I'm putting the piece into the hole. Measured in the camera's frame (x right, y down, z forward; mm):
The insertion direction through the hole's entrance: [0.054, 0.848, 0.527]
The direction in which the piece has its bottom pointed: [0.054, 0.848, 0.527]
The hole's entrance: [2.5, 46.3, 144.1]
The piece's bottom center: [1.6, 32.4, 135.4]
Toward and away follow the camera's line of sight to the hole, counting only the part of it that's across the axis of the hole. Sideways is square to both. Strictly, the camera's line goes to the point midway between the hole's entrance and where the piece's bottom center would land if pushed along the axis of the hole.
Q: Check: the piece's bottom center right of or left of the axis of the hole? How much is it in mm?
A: 0 mm
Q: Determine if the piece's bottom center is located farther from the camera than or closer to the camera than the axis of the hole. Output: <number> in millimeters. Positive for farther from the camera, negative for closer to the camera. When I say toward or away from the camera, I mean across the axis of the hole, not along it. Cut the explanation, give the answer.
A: 0
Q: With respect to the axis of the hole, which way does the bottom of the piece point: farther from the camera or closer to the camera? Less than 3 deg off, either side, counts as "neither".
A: neither
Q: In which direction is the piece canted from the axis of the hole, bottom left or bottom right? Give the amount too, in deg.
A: 0 deg
